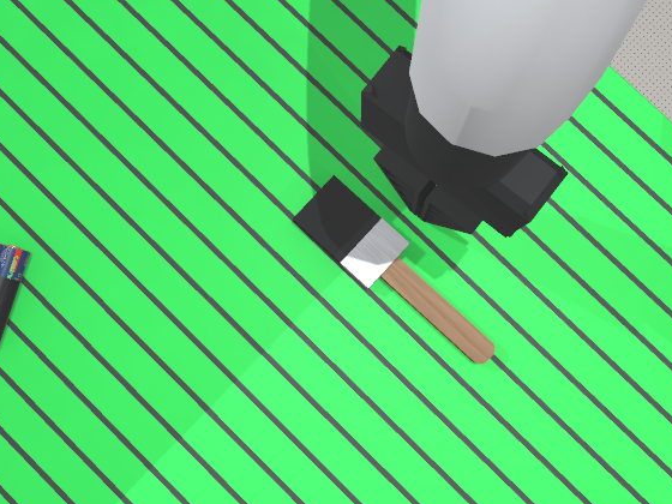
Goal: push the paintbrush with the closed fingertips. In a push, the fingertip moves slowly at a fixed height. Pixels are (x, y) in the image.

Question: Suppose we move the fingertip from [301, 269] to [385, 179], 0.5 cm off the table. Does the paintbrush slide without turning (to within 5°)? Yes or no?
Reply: No
